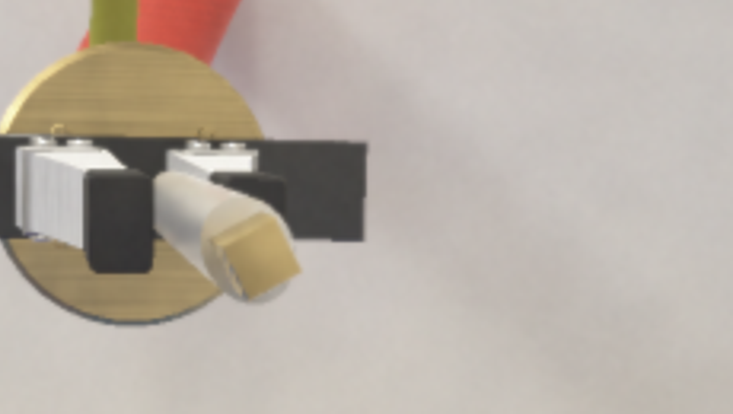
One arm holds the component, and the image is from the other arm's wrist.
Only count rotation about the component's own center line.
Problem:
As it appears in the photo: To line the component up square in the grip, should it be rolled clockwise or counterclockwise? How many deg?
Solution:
Clockwise, 28°
